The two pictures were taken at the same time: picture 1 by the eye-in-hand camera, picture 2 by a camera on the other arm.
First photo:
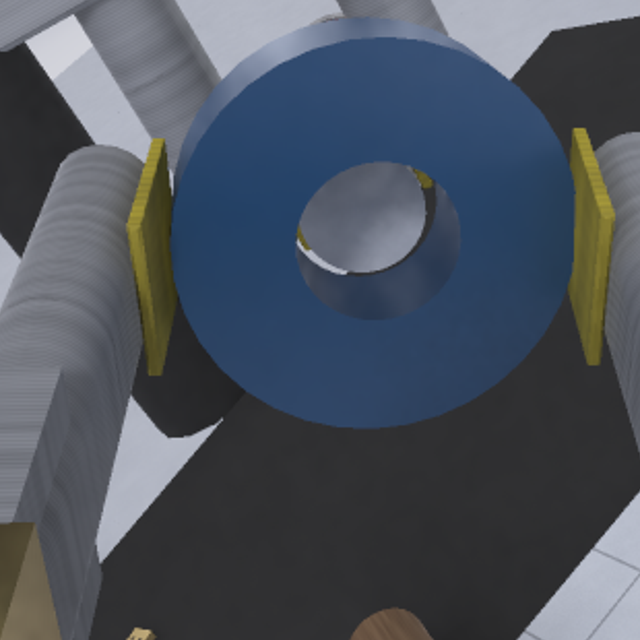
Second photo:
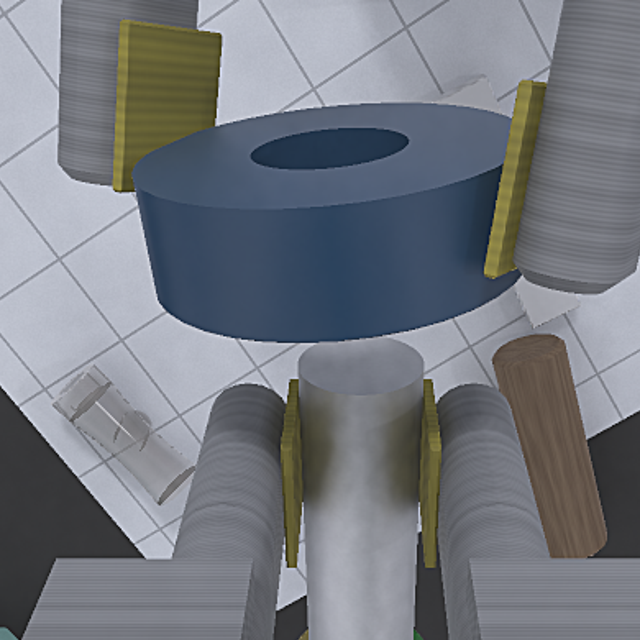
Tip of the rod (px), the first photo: (362, 212)
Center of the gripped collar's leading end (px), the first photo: (361, 204)
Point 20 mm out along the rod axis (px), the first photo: (367, 254)
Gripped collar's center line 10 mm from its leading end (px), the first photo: (371, 226)
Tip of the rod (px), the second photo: (361, 363)
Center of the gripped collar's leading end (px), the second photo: (341, 265)
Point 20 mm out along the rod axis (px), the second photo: (361, 245)
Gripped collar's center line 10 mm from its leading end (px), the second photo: (334, 196)
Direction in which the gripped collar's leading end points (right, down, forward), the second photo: [0.09, 0.86, 0.51]
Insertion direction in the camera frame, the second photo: [0.00, 0.84, 0.54]
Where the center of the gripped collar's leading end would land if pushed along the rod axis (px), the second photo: (342, 384)
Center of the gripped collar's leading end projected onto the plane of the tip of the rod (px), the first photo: (357, 167)
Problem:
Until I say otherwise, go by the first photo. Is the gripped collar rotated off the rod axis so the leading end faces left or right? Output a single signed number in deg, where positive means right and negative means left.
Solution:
-5.6
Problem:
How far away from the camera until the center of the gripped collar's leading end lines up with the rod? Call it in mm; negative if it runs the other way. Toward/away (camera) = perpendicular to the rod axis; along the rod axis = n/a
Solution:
7.4
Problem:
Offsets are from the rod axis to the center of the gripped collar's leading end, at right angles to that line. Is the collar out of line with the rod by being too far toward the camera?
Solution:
Yes
